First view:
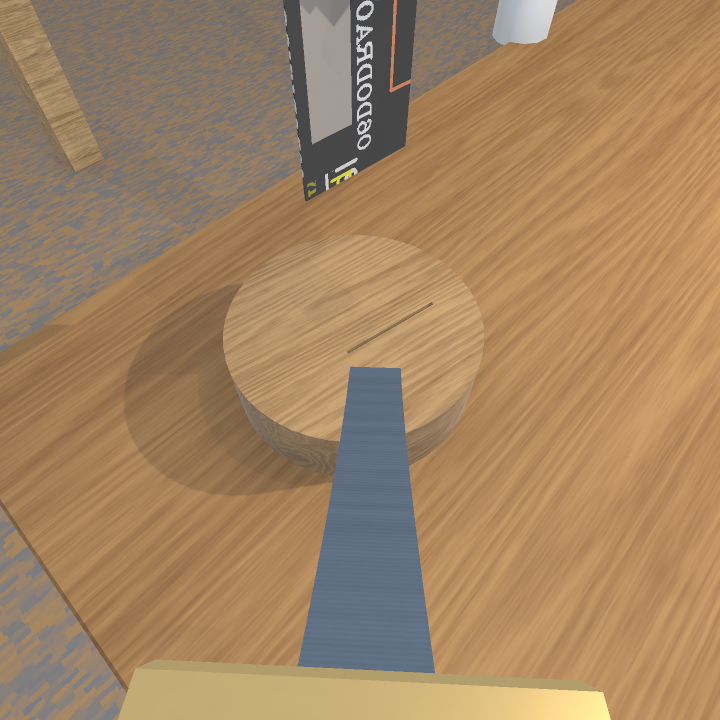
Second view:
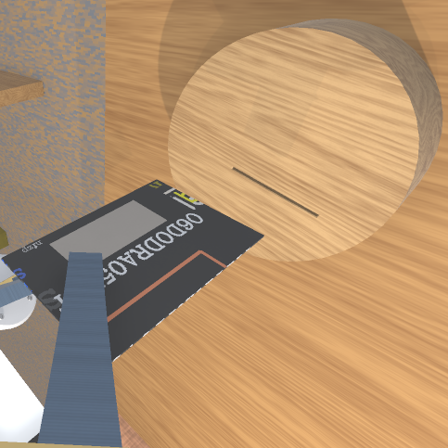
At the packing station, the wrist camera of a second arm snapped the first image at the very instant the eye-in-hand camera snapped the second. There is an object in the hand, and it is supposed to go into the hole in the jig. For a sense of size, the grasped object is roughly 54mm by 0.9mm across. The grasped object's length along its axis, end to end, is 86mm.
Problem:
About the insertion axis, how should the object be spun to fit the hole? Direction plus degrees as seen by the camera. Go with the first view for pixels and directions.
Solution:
CW 7°
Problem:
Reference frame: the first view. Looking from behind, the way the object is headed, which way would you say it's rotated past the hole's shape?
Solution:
Counterclockwise.
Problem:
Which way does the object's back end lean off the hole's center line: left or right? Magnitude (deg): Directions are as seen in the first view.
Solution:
0°
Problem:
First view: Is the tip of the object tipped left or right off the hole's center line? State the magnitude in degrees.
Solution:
0°
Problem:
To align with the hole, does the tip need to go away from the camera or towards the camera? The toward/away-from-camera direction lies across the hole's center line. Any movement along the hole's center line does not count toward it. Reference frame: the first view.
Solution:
towards
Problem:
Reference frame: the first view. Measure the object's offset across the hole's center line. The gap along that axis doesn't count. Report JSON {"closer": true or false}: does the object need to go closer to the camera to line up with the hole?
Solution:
{"closer": true}
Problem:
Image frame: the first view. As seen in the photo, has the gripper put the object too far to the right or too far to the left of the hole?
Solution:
It has put it too far to the left.
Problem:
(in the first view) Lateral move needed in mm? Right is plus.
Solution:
17.5 mm
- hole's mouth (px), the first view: (391, 326)
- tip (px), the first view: (357, 172)
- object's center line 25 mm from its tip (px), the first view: (357, 112)
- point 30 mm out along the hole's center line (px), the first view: (394, 286)
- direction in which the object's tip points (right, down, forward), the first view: [0.00, 0.57, 0.82]
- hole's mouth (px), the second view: (271, 190)
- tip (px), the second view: (204, 204)
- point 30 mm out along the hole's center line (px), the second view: (245, 209)
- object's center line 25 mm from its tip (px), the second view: (168, 227)
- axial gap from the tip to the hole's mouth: 78.3 mm
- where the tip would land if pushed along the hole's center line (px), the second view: (288, 152)
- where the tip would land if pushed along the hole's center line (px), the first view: (358, 300)
